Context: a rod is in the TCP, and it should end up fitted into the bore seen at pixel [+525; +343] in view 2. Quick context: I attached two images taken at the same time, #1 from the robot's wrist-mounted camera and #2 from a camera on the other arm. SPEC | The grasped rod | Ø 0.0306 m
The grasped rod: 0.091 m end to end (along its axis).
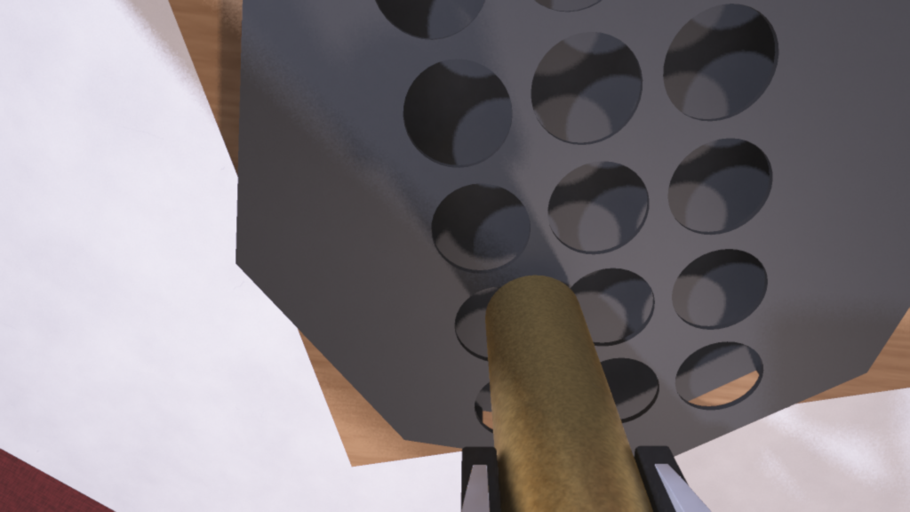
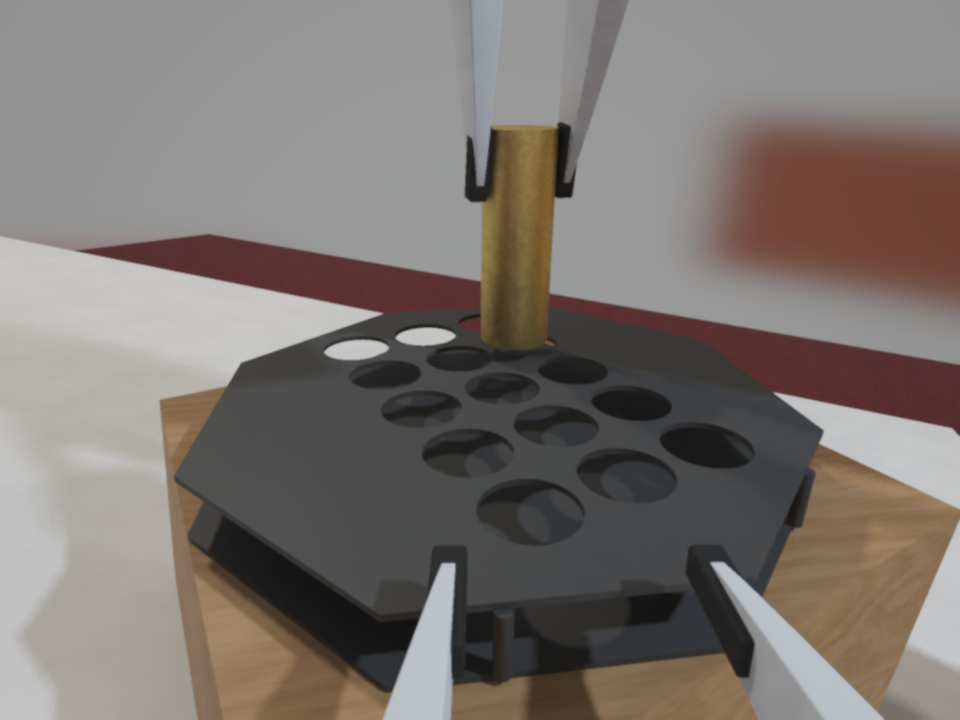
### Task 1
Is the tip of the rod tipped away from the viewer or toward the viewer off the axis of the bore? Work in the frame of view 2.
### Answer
away
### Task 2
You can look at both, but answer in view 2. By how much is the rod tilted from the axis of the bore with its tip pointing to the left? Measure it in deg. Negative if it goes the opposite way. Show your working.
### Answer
Tip at [513, 336]
50 mm back along its center line: [517, 228]
If it were straight, that would be at [516, 228]
The difference has a component of 0.5 px to the right
At about 2.33 px/mm, that's 0.5 / 2.33 = 0.2 mm
Its tail end leans asin(0.2 / 50) = 0° that way
Final answer: 0
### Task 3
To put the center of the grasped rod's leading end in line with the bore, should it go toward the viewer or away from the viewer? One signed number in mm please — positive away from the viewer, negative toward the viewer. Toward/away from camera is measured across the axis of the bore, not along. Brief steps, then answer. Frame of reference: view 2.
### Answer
View 2: tip at [513, 336], bore at [525, 343]
View 1: tip at [533, 317], bore at [500, 325]
Let g be the gap along the axis, d the offset away from view 2's camera, and s the offset to the right in view 2
s ≈ -5.7 mm
In view 2 it looks 3.2 mm out along the axis: 0.93 g + 0.36 d = 3.2
In view 1 it looks -1.7 mm out along the axis: 0.57 g + 0.72 d - 0.4 s = -1.7
Solving: g = 8.0 mm, d = -11.9 mm
Final answer: 11.9
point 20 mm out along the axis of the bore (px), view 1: [503, 362]
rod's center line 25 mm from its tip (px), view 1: [542, 364]
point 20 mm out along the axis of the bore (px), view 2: [526, 304]
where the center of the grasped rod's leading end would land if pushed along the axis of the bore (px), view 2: [513, 352]
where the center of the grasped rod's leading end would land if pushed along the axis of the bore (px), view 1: [530, 304]
